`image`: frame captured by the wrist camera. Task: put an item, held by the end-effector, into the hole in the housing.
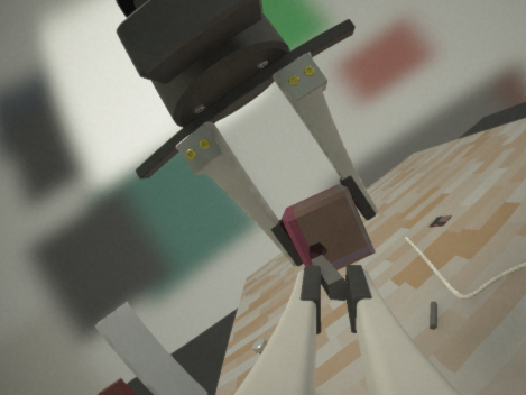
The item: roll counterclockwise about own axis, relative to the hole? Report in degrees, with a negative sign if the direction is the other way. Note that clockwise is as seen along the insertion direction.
-1

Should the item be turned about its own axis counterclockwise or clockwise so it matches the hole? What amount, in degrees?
1 deg counterclockwise

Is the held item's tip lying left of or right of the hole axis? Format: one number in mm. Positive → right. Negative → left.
1

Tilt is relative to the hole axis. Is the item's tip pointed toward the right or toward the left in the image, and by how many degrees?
Toward the left, 8°

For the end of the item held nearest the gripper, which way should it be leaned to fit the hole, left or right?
left

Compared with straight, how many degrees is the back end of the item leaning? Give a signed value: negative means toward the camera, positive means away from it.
-6°

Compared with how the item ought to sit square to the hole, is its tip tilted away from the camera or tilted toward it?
Away from the camera

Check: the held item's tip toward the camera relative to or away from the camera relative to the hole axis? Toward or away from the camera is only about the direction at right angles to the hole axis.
away

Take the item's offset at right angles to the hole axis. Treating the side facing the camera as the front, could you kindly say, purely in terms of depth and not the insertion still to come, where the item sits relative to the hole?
Behind it
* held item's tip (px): (320, 264)
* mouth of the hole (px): (317, 251)
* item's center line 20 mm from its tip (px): (330, 278)
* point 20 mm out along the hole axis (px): (319, 269)
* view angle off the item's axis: 17 deg
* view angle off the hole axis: 18 deg
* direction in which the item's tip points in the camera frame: [-0.19, -0.02, 0.98]
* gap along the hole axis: 8 mm
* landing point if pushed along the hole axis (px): (319, 256)
